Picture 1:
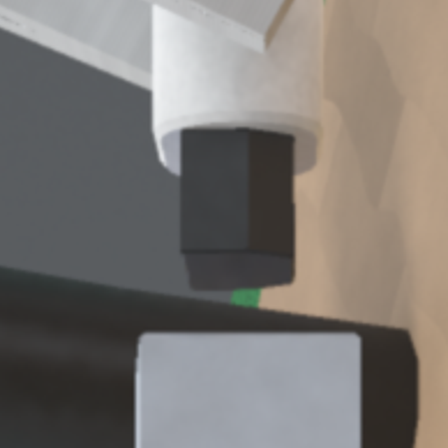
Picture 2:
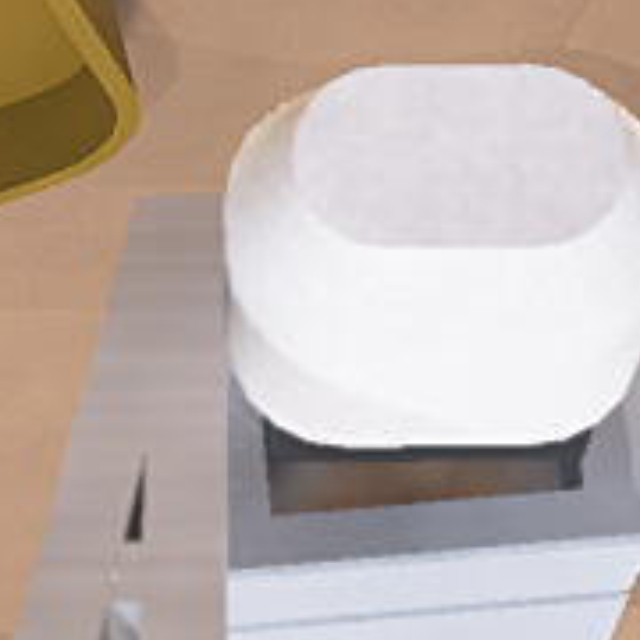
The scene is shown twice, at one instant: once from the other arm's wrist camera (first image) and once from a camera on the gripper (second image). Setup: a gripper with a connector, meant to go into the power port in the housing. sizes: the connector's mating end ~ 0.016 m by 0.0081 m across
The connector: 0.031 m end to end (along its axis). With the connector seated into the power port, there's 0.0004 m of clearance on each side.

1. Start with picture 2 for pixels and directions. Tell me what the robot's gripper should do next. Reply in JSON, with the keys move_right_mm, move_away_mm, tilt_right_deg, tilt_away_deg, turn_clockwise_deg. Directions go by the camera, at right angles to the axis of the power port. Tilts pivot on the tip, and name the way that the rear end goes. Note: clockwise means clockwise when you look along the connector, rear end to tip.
{"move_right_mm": 0.0, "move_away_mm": 0.0, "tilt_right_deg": 0, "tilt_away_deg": 0, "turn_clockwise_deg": -5}
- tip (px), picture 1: [239, 272]
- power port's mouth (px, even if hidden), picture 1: [239, 355]
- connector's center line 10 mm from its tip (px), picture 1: [239, 136]
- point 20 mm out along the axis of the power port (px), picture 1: [240, 83]
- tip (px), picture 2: [425, 388]
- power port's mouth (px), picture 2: [419, 424]
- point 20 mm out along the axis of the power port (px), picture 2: [438, 294]
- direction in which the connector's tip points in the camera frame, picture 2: [-0.03, 0.38, 0.92]
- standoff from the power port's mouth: 6.1 mm
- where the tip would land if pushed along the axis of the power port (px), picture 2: [419, 424]
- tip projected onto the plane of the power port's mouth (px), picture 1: [239, 355]
